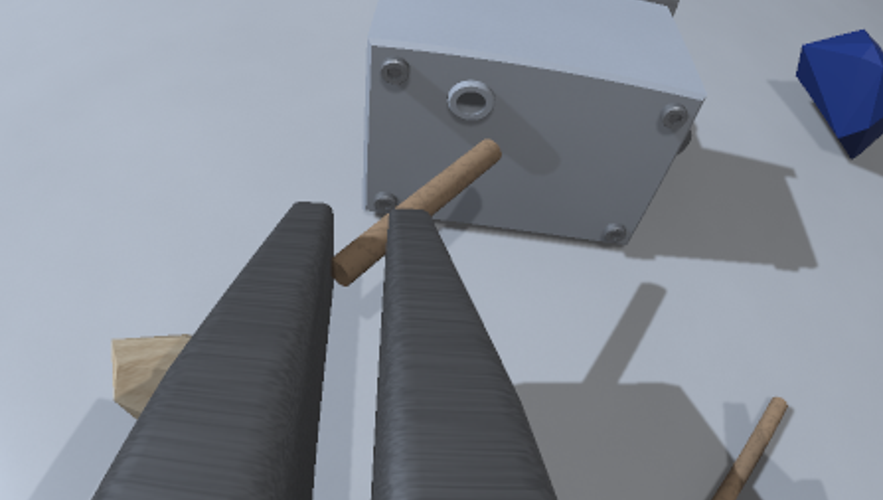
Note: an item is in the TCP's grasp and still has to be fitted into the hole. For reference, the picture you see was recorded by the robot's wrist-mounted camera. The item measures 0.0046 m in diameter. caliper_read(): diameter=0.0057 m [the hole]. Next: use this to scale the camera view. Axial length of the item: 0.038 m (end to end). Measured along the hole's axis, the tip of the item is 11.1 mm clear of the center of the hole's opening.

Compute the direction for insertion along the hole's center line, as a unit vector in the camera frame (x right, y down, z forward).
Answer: [0.10, -0.80, 0.59]

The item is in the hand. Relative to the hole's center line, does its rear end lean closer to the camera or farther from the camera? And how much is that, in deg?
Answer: 9.4 deg closer

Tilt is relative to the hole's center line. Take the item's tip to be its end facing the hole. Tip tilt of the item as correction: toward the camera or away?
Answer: As correction, the tip should be tilted 9.4° toward the camera.

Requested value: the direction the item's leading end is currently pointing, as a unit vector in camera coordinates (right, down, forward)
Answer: [0.64, -0.56, 0.53]

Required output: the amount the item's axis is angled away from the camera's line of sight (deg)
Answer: 45.1

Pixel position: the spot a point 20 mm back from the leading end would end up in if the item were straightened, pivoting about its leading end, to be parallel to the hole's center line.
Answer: [489, 239]

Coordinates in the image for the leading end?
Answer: [490, 150]

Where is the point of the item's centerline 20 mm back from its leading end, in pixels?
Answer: [419, 207]

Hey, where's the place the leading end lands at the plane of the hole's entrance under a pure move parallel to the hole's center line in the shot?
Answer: [490, 111]

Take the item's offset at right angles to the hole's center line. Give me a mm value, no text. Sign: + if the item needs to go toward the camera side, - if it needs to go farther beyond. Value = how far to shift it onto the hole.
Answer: 1.7

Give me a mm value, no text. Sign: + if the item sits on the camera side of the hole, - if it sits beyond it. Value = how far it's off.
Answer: -1.7

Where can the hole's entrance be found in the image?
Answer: [471, 103]

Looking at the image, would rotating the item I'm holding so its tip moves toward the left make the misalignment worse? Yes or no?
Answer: No

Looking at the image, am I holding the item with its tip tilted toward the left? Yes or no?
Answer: No
